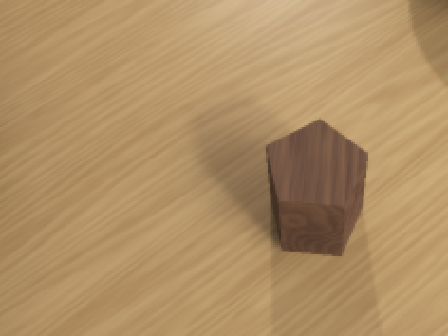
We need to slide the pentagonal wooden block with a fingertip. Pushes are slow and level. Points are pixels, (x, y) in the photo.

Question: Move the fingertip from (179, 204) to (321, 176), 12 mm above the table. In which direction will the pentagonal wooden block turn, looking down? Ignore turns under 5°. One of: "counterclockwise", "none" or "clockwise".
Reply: clockwise
